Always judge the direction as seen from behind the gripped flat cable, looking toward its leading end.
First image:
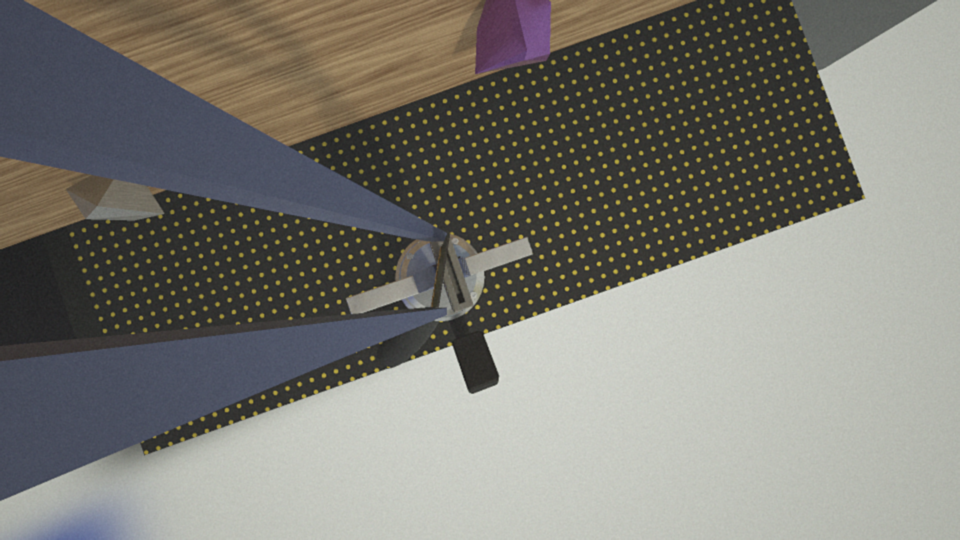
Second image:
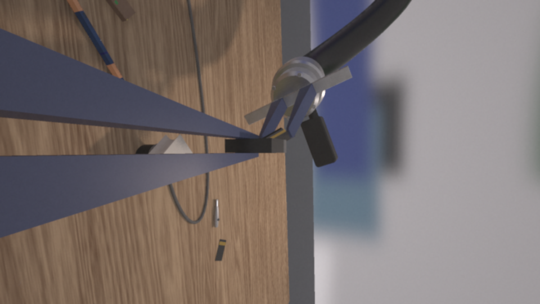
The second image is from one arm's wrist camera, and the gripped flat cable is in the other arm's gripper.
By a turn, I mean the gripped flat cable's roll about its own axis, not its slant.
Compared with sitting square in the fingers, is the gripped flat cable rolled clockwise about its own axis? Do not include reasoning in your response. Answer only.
Yes

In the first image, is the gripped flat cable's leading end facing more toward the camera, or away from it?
Away
